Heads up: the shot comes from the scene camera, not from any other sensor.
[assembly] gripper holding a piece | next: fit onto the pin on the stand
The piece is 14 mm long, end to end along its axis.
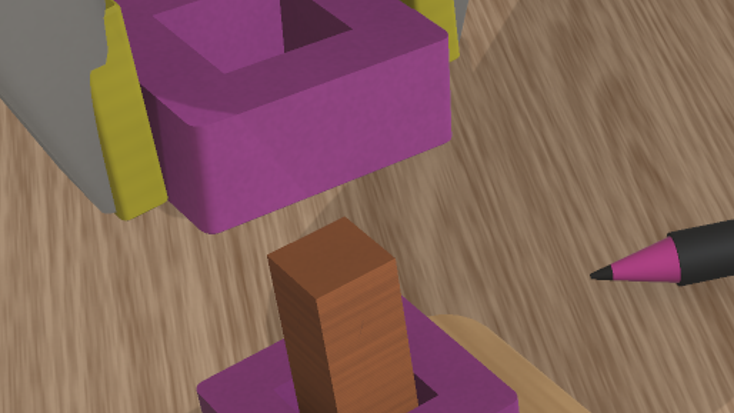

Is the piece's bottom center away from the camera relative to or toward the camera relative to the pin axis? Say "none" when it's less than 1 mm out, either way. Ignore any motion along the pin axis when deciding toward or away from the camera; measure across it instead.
toward
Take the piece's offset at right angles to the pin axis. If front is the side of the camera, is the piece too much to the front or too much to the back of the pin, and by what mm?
Too much to the front, 7.5 mm.
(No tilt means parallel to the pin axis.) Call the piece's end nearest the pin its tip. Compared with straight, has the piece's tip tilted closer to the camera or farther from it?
Closer to the camera.
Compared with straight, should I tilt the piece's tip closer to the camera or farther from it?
Farther from the camera.
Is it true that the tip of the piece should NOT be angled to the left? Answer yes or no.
yes
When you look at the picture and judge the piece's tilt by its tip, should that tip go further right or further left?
The tip should go further right.
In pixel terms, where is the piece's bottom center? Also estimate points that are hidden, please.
x=262, y=126
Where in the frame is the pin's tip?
x=330, y=256
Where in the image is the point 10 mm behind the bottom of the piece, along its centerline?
x=255, y=55
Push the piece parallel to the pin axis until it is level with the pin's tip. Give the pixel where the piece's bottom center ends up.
x=296, y=298
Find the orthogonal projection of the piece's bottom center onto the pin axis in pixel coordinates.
x=299, y=86
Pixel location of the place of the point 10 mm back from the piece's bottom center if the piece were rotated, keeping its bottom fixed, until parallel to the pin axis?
x=248, y=57
